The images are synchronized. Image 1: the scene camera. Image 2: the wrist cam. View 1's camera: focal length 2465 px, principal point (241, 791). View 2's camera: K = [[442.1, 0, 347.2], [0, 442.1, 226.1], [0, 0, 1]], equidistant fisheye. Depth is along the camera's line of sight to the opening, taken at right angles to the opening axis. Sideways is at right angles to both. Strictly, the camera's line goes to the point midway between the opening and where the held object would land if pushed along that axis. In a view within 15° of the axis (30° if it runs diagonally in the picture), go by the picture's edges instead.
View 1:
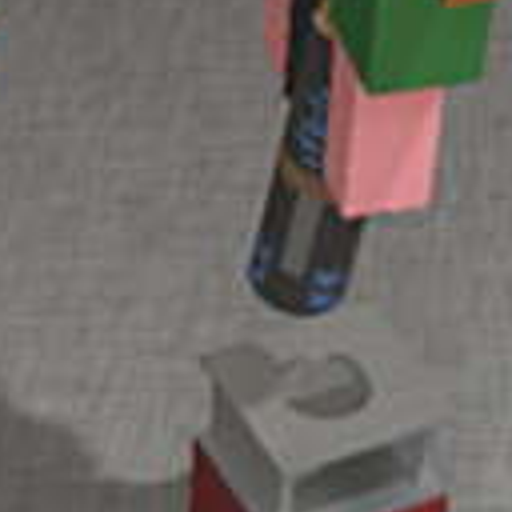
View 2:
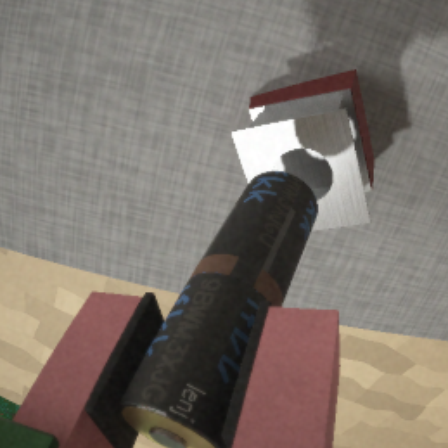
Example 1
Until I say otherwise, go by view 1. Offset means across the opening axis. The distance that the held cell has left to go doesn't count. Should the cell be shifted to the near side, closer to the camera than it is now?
No

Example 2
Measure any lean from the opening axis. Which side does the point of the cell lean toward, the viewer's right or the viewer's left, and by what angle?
The viewer's left, 8°

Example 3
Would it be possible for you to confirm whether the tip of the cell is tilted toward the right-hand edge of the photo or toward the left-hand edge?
It is tilted toward the left-hand edge.

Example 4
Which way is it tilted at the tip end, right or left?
left

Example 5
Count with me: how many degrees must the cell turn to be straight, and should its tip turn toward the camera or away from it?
5 degrees, toward the camera.

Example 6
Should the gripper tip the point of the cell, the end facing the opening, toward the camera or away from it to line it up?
Toward the camera

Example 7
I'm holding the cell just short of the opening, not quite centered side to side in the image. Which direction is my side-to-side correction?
Rightward.

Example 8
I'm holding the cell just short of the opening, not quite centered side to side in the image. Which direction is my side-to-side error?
Leftward.
